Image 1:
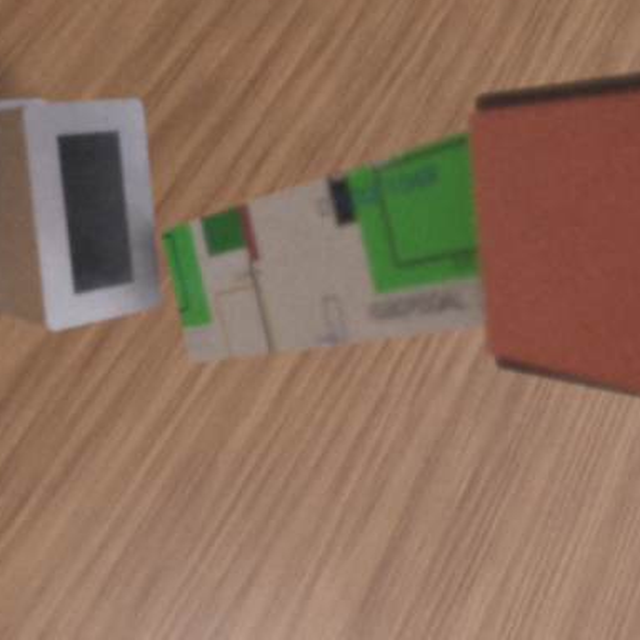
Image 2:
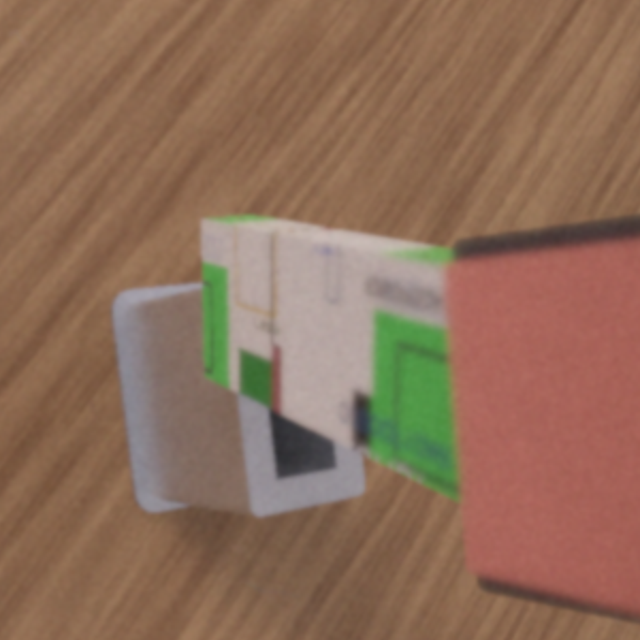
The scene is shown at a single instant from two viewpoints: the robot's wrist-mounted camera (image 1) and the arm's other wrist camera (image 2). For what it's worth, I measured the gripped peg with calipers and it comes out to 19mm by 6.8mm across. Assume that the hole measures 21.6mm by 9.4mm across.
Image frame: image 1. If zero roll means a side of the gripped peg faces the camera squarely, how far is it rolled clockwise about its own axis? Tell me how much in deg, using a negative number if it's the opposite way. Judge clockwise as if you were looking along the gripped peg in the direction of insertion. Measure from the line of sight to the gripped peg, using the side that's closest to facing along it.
-0.6
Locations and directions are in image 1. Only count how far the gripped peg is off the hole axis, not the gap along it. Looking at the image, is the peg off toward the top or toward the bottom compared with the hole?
It's off toward the bottom of the image.
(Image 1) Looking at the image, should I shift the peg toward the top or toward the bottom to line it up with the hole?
Shift it toward the top of the image.
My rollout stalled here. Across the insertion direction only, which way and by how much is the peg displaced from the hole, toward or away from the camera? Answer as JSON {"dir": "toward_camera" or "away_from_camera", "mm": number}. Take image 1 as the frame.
{"dir": "away_from_camera", "mm": 14.5}
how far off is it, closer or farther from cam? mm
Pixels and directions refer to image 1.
farther, 14.5 mm
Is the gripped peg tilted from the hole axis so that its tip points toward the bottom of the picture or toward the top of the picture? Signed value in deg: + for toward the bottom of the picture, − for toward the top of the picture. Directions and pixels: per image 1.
13.7
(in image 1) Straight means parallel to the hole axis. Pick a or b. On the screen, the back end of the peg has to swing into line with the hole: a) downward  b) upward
a
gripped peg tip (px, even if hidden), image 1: [189, 293]
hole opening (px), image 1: [96, 211]
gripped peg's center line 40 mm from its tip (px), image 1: [400, 245]
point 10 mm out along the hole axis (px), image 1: [134, 214]
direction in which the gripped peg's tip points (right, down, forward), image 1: [-0.66, 0.19, 0.73]
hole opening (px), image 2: [297, 391]
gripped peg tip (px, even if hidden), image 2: [224, 295]
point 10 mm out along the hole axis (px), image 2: [341, 390]
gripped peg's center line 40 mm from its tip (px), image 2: [418, 358]
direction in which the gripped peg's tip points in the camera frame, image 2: [-0.42, -0.23, 0.88]
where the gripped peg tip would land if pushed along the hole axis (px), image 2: [209, 298]
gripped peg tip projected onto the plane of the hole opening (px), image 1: [174, 290]
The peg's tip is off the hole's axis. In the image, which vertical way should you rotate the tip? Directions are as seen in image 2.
Down
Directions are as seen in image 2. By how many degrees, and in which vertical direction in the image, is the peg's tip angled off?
13.3° up
